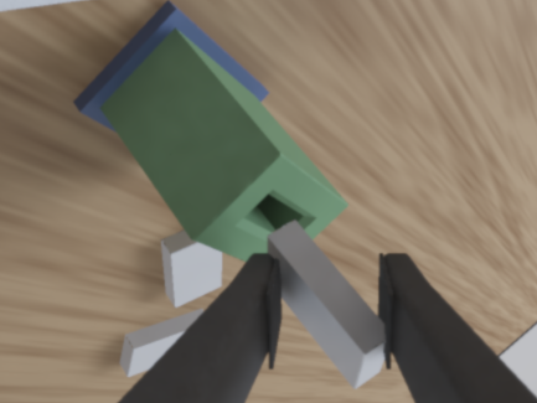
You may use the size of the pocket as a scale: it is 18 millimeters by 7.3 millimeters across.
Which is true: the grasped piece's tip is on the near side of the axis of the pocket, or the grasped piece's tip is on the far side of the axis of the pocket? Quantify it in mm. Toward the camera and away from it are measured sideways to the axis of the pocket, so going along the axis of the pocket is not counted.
near side, 4.5 mm
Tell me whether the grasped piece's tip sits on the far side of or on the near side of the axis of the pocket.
near side
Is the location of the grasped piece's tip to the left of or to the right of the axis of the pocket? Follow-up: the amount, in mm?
left, 3.4 mm
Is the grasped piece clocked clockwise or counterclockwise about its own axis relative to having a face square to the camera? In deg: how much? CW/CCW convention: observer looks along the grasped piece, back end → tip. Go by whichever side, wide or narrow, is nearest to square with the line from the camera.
clockwise, 20 deg
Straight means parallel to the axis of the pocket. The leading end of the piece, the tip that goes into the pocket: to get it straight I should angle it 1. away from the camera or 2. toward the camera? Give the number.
1
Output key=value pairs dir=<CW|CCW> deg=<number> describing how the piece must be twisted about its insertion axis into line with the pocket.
dir=CCW deg=32
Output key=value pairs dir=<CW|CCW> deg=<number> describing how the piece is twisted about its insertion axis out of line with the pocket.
dir=CW deg=32
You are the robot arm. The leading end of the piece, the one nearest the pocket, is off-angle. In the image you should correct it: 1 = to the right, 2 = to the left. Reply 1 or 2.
1
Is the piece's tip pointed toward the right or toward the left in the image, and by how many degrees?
Toward the left, 2°
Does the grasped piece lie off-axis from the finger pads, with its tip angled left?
yes
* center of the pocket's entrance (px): [278, 221]
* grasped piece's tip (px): [280, 250]
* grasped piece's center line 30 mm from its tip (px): [372, 362]
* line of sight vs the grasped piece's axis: 65 deg
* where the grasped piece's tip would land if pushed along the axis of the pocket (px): [259, 223]
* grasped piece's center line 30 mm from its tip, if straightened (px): [367, 364]
